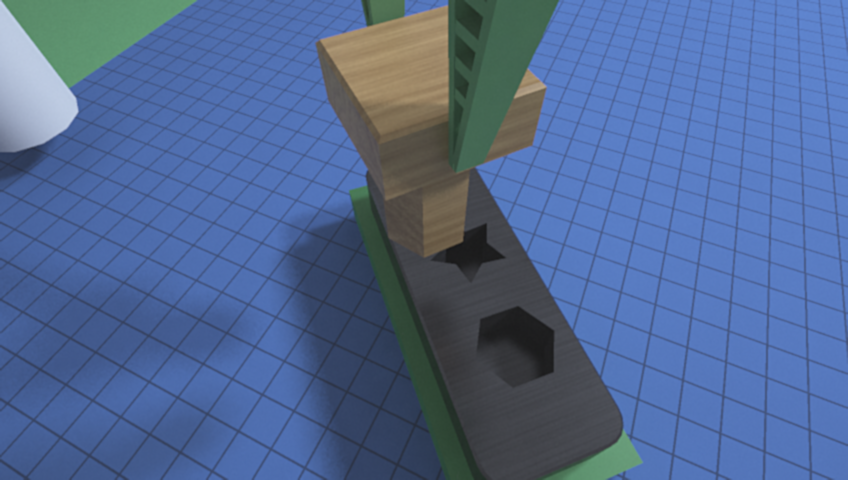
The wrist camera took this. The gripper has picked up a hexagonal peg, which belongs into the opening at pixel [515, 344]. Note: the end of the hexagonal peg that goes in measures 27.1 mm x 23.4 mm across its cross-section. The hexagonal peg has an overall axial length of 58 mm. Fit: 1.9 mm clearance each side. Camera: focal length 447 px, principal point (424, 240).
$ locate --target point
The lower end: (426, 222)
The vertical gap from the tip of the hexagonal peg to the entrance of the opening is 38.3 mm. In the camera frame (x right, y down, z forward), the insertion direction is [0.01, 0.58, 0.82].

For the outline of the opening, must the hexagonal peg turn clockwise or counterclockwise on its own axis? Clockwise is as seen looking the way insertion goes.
Clockwise
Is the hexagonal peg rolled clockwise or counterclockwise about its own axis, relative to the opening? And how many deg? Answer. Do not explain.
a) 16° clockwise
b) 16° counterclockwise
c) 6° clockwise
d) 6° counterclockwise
d
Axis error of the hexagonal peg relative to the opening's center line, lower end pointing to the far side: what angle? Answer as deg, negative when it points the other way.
0
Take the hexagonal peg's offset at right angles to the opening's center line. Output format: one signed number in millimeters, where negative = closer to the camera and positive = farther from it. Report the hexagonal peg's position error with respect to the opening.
19.4
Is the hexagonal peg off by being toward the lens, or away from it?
Away from the lens, 19.4 mm.
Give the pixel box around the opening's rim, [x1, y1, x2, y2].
[476, 307, 554, 385]
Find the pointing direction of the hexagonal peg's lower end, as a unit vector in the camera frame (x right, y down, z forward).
[0.01, 0.58, 0.82]
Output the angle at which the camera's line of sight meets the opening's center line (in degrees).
24
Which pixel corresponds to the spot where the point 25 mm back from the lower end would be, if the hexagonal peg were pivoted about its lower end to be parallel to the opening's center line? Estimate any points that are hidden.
(426, 168)
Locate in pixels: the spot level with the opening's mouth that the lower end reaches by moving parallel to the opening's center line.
(427, 281)
